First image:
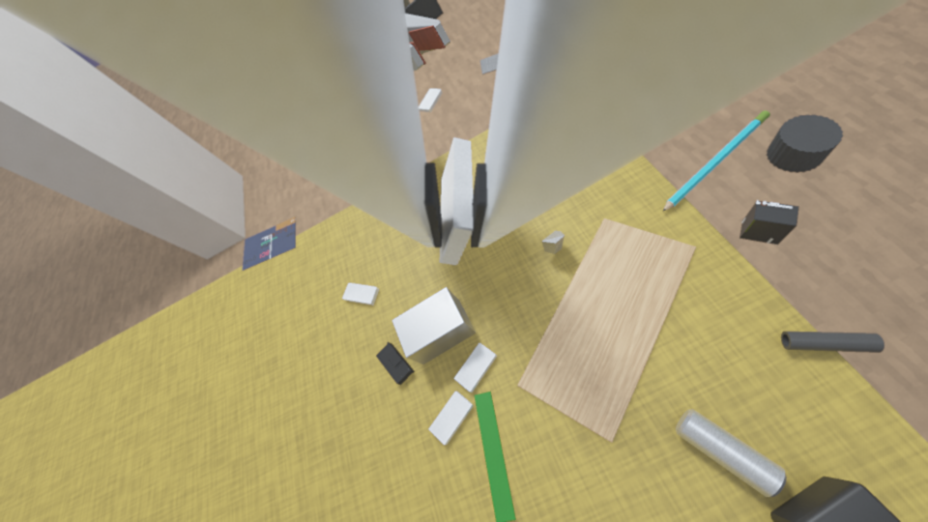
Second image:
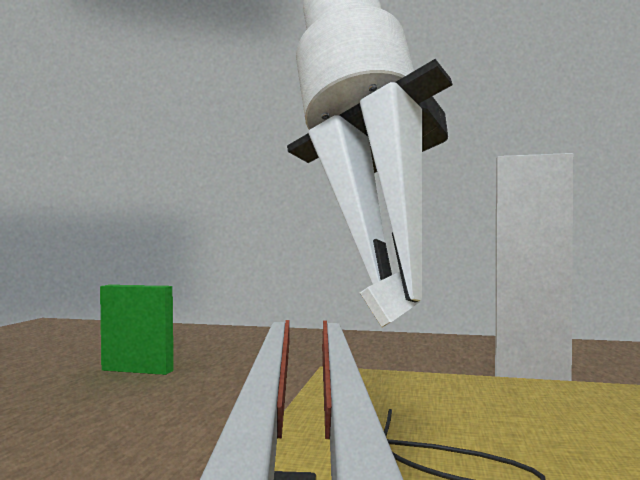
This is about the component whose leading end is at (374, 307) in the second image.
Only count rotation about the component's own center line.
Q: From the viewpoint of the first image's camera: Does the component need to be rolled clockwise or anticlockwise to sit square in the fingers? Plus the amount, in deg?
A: Anticlockwise, 14°

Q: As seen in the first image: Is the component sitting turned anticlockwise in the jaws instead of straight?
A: No
